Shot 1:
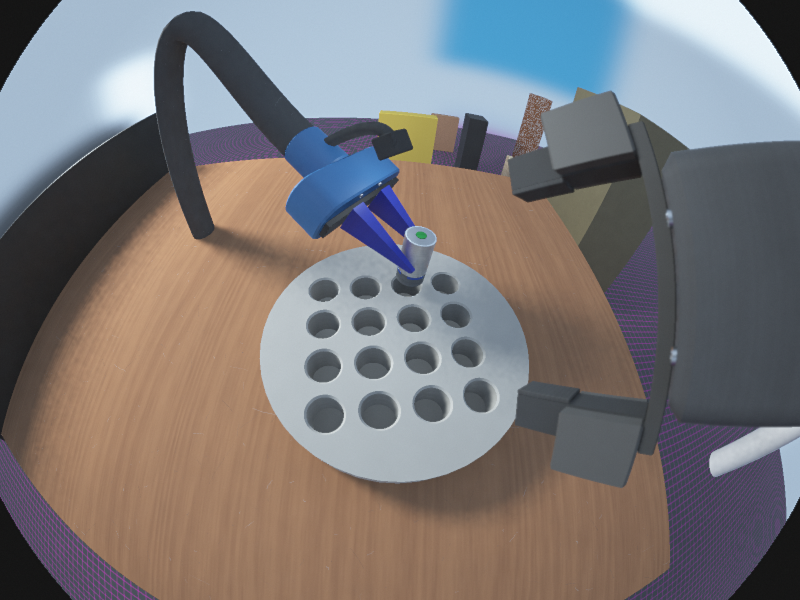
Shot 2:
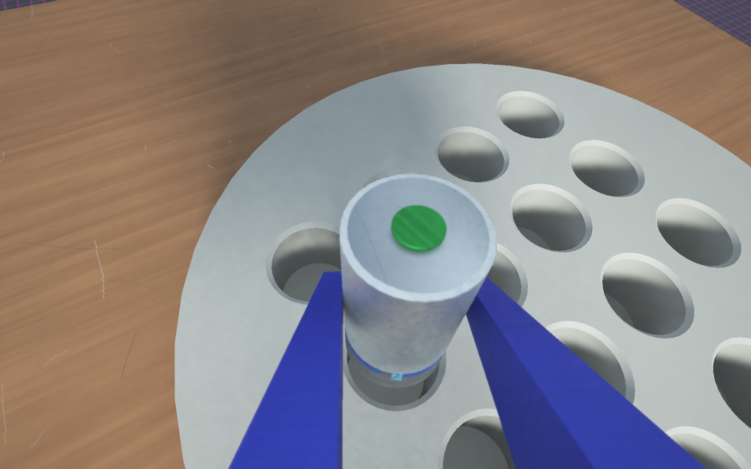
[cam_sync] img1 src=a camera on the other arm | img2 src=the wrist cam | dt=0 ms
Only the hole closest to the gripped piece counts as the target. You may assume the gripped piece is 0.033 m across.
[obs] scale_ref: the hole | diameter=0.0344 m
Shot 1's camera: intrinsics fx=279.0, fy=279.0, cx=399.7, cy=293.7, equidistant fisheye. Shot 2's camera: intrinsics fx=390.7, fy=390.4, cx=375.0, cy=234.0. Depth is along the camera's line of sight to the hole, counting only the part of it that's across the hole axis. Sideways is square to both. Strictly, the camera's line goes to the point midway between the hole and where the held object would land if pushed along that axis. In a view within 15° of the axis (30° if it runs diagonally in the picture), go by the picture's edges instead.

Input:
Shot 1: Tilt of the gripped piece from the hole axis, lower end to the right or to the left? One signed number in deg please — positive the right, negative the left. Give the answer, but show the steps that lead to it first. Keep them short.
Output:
Lower end at (409, 276)
50 mm back along its center line: (418, 243)
If it were straight, that would be at (415, 243)
The difference has a component of 3.7 px to the right
At about 0.96 px/mm, that's 3.7 / 0.96 = 3.9 mm
Its back end leans asin(3.9 / 50) = 4° that way, so its lower end points to the left
=> -4
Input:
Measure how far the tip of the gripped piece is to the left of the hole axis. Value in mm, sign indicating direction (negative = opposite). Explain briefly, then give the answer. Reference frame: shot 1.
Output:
Lower end at (409, 276), hole at (406, 284)
Gap along the axis ≈ 14.3 mm
Pushed straight in, it lands at (408, 284)
Its miss has a component of 1.8 px to the right
Scale that way ≈ 0.83 px/mm
Offset = 1.8 / 0.83 = 2.2 mm
=> -2.2
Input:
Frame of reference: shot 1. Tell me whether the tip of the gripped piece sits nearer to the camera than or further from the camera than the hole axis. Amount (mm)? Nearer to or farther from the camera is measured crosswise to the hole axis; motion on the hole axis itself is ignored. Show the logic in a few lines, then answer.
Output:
Shot 1: lower end at (409, 276), hole at (406, 284)
Shot 2: lower end at (394, 337), hole at (394, 353)
Let g be the gap along the axis, d the offset away from shot 1's camera, and s the offset to the right in shot 1
s ≈ 2.1 mm
In shot 1 it looks 10.2 mm out along the axis: 0.68 g + 0.73 d = 10.2
In shot 2 it looks 4.9 mm out along the axis: 0.28 g - 0.72 d + 0.63 s = 4.9
Solving: g = 14.3 mm, d = 0.6 mm
=> Further, 0.6 mm
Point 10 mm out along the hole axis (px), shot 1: (407, 278)
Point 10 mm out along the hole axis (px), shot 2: (397, 346)
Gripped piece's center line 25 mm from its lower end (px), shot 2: (401, 304)
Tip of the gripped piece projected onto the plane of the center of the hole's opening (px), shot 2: (390, 349)
